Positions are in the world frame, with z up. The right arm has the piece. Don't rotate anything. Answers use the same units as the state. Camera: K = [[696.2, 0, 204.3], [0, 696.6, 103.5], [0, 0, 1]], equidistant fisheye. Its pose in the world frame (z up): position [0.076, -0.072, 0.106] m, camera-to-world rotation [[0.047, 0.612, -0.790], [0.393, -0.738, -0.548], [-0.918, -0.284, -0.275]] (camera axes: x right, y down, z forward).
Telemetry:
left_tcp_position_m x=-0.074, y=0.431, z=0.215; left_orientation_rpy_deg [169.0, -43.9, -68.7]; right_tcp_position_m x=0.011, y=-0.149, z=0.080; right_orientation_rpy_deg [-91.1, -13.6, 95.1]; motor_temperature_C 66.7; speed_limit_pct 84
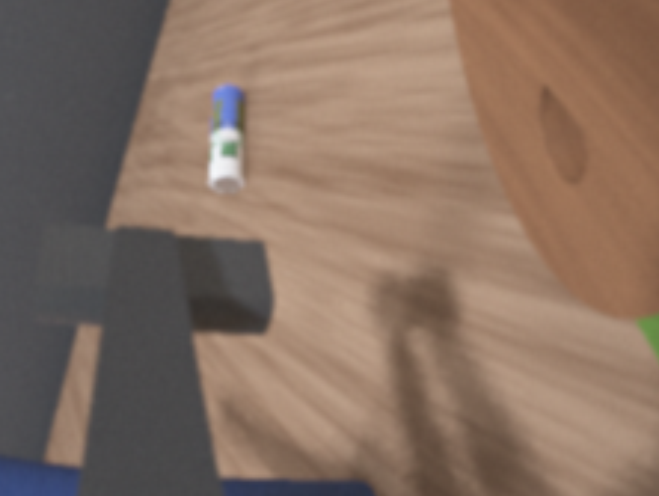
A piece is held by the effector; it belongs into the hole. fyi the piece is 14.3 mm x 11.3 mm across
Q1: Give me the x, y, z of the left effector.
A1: x=-0.074, y=0.431, z=0.215
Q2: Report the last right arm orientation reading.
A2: [-91.1, -13.6, 95.1]
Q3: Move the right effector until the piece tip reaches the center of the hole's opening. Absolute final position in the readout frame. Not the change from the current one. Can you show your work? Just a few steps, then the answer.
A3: Now at x=0.011, y=-0.149, z=0.080
Move by x=-0.011, y=0.035, z=-0.037
x: 0.011 - 0.011 = 0.000
y: -0.149 + 0.035 = -0.114
z: 0.080 - 0.037 = 0.043
Answer: x=0.000, y=-0.114, z=0.043
